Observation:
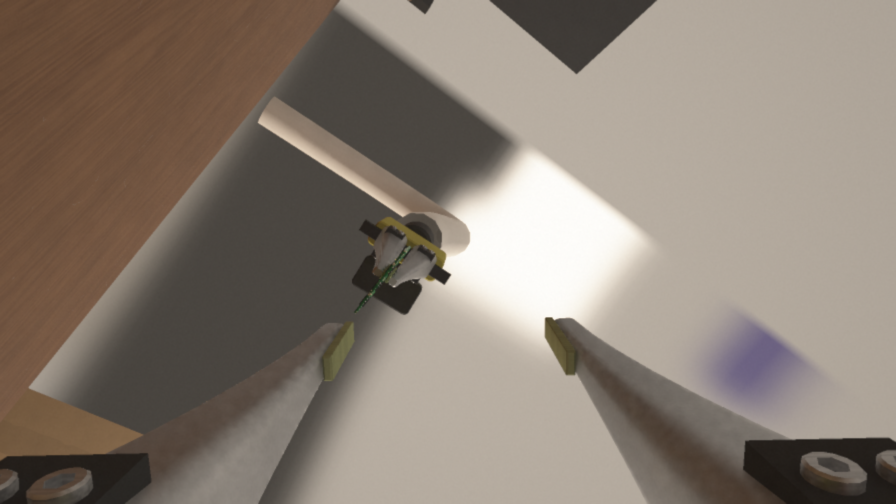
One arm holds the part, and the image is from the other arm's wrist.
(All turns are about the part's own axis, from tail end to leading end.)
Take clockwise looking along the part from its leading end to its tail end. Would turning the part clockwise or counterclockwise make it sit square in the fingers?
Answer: Counterclockwise
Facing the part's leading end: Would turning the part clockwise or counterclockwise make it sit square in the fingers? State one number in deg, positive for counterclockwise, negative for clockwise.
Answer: 6
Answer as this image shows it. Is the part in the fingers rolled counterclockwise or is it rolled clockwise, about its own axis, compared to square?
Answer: Clockwise
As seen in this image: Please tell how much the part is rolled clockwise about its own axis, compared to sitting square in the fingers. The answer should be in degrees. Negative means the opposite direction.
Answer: 6
